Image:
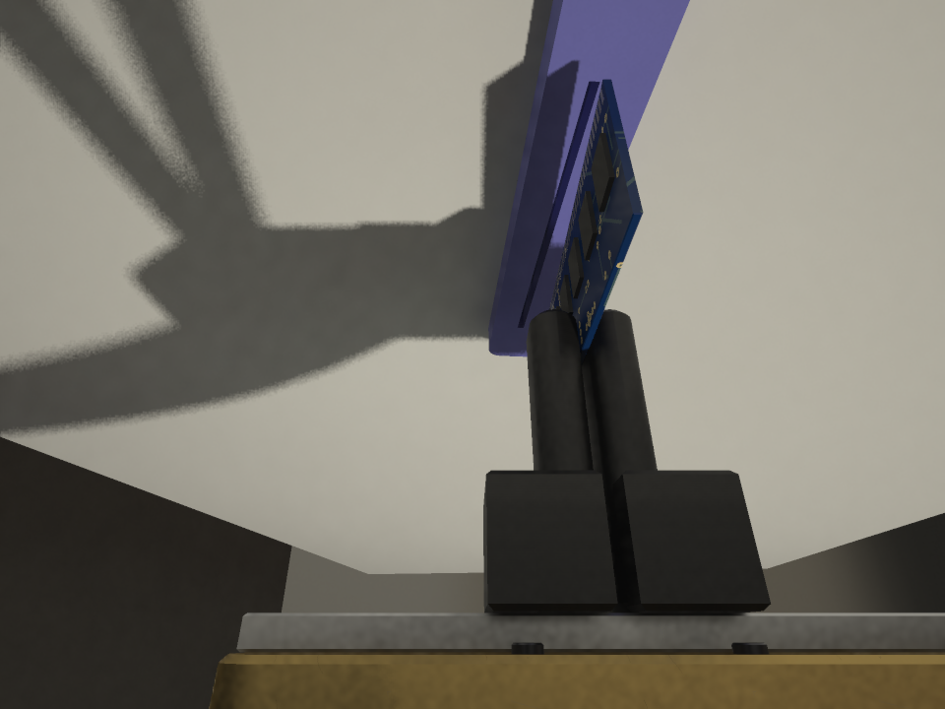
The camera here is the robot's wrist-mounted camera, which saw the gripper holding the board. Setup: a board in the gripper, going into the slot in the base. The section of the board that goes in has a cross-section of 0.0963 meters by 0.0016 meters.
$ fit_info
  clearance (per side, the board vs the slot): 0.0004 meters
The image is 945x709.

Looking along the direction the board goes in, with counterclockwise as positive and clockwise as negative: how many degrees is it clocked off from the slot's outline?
4°
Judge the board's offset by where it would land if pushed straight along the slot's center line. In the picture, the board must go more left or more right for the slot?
More left
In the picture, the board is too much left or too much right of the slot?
Too much right
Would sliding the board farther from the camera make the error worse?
No
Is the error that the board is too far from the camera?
No
